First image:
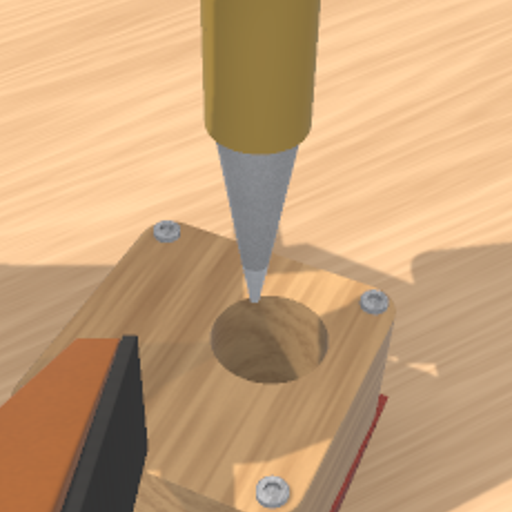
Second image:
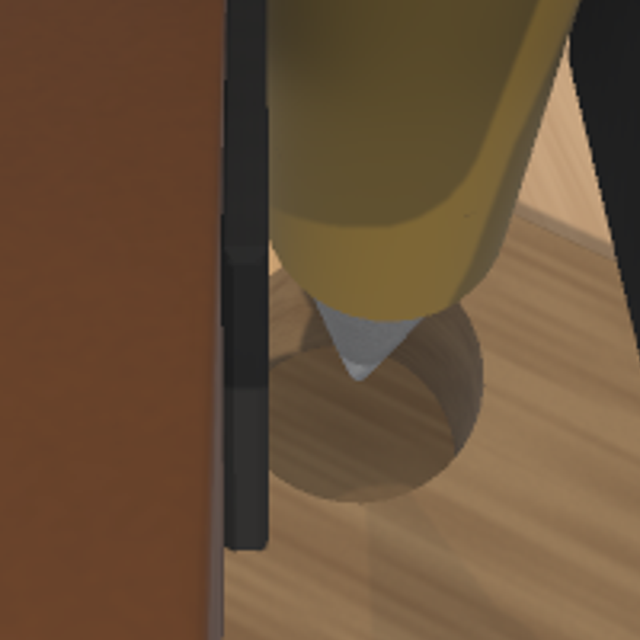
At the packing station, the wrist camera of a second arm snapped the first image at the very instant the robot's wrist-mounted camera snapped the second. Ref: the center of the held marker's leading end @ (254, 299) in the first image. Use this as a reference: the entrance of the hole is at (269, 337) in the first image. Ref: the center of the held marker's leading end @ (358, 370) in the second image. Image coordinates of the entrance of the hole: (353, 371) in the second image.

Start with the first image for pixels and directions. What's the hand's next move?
Move the held marker 3.4 mm to the right. Then guide it straight in.
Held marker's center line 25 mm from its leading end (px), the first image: (256, 202)
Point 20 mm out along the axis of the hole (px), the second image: (362, 304)
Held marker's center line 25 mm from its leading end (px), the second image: (373, 280)
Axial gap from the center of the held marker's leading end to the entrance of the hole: 11.5 mm
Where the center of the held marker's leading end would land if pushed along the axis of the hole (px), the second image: (353, 405)
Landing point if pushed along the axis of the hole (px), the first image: (253, 337)
